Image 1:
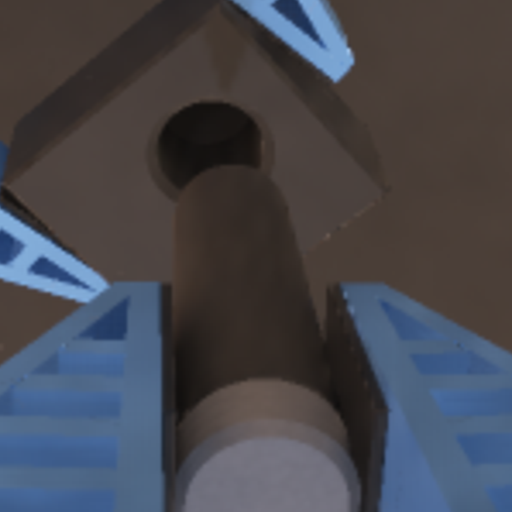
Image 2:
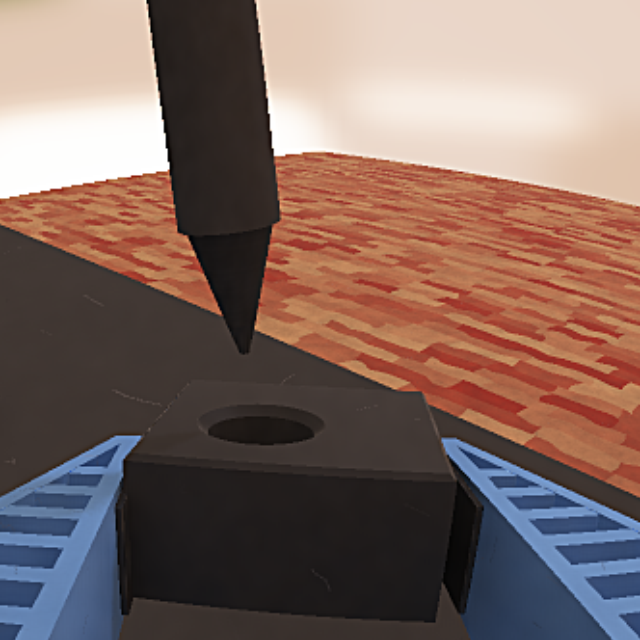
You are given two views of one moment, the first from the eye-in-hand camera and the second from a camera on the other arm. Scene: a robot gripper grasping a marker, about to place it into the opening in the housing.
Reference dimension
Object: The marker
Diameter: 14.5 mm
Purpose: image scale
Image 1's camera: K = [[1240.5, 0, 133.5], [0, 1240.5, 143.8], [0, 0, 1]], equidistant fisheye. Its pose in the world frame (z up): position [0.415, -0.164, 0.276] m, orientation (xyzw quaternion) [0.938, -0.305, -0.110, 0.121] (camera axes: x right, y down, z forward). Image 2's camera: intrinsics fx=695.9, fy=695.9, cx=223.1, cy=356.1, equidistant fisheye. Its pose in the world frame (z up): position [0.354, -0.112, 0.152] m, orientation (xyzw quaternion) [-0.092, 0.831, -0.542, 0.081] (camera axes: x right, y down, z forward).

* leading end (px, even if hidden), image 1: [226, 175]
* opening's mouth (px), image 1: [210, 154]
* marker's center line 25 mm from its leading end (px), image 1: [233, 235]
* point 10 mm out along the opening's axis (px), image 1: [213, 186]
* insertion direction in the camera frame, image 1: [0.02, -0.44, 0.90]
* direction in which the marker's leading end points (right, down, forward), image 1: [0.03, -0.27, 0.96]
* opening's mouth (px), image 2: [261, 422]
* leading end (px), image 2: [244, 352]
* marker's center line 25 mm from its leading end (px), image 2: [224, 182]
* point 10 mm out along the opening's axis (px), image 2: [262, 358]
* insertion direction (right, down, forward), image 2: [-0.01, 0.97, 0.22]
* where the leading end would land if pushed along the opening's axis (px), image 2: [243, 422]
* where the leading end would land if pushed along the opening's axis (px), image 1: [222, 141]

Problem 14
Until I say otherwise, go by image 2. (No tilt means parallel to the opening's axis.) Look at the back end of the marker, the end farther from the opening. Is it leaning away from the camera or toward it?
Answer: Toward it

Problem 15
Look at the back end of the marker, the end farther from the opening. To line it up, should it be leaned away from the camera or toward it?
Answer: Away

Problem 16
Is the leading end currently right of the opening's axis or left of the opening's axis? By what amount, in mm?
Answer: 2.7 mm left

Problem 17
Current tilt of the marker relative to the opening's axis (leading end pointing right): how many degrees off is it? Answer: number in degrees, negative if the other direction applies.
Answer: 7

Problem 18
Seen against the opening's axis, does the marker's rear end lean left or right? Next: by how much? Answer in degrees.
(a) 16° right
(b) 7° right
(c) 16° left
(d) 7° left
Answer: d

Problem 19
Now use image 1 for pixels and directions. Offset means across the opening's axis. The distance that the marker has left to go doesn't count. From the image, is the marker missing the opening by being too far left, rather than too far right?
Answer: No

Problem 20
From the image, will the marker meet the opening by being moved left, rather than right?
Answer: Yes

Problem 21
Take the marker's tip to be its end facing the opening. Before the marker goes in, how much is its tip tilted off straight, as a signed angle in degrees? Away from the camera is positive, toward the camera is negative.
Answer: +10°
